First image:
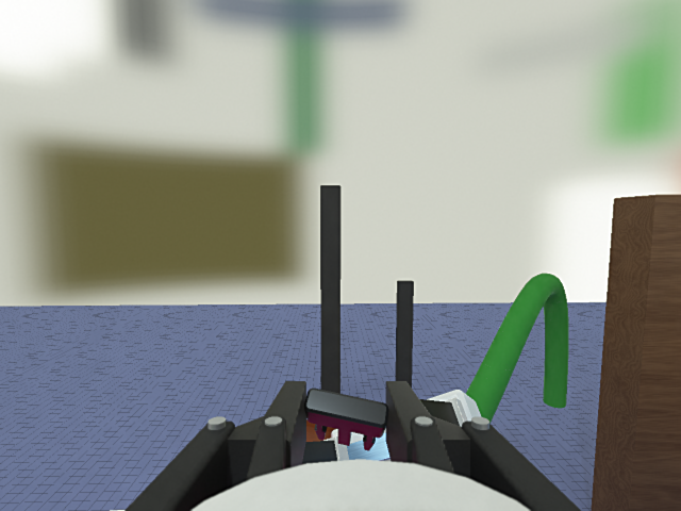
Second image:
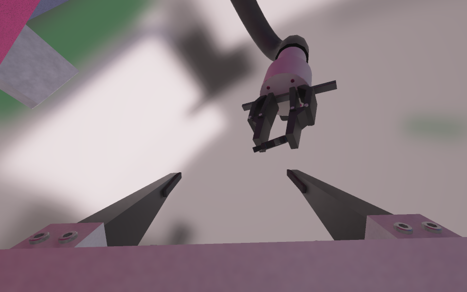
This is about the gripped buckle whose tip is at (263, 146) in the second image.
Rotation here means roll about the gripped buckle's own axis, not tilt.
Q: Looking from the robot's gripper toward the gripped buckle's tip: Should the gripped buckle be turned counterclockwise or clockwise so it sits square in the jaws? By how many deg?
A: counterclockwise, 12°
